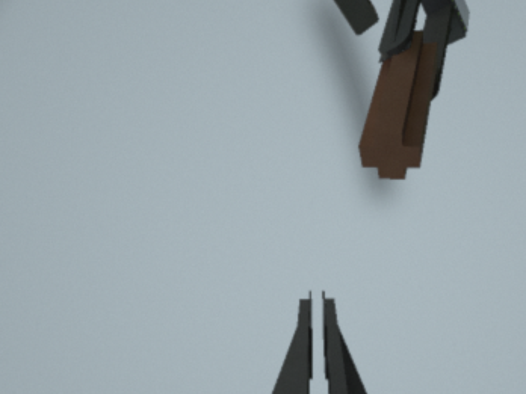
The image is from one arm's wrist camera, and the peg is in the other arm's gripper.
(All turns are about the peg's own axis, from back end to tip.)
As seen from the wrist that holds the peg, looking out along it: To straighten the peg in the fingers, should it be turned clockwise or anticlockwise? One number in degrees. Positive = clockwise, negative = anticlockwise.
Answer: 24.2

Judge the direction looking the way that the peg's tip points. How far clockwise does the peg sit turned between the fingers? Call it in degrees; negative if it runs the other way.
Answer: -24.2

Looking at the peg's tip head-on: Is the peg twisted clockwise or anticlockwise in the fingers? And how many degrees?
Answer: 24.2 degrees clockwise

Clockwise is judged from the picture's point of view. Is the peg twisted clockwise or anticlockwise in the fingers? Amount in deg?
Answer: 24.2 degrees clockwise
